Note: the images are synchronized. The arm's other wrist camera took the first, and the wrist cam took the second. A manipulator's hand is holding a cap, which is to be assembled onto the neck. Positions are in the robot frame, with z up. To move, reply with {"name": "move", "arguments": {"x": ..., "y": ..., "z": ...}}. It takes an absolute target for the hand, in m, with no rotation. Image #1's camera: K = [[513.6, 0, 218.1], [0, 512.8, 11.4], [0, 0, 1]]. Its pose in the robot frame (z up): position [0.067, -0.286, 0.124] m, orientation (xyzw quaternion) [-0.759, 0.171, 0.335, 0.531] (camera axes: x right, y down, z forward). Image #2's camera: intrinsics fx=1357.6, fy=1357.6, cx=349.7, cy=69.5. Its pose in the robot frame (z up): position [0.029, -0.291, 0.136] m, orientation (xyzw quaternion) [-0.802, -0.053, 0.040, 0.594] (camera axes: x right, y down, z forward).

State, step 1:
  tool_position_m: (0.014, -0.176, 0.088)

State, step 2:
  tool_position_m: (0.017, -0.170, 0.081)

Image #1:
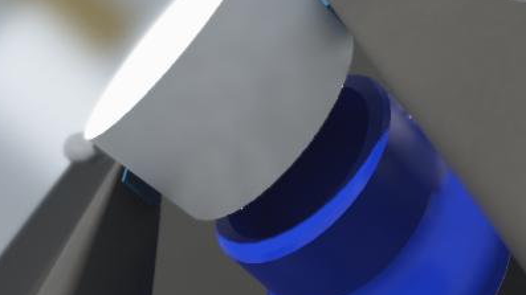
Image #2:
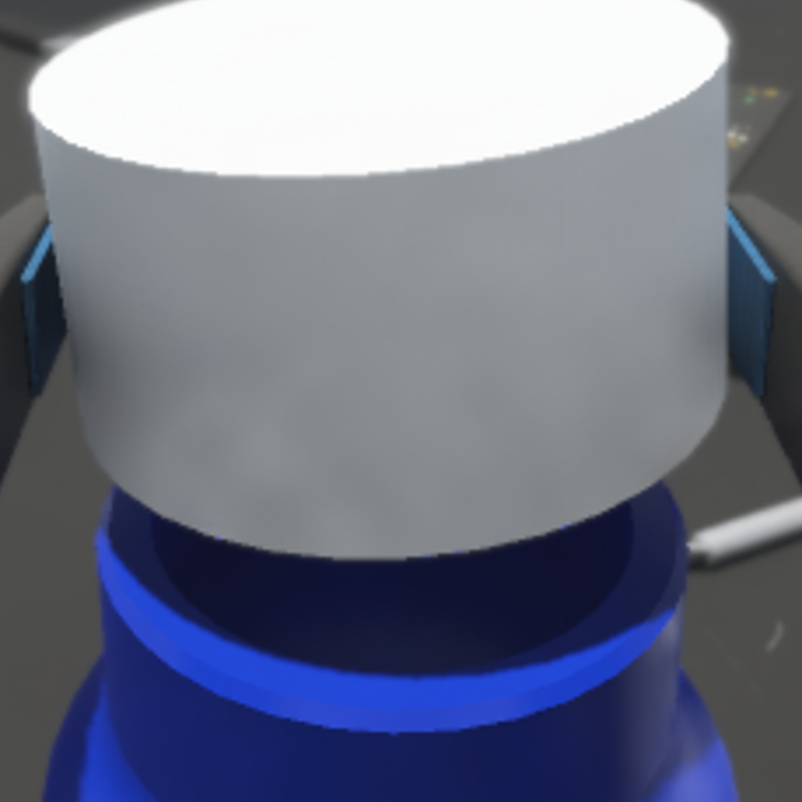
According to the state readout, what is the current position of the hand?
(0.017, -0.170, 0.081)
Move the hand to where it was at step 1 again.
{"name": "move", "arguments": {"x": 0.014, "y": -0.176, "z": 0.088}}
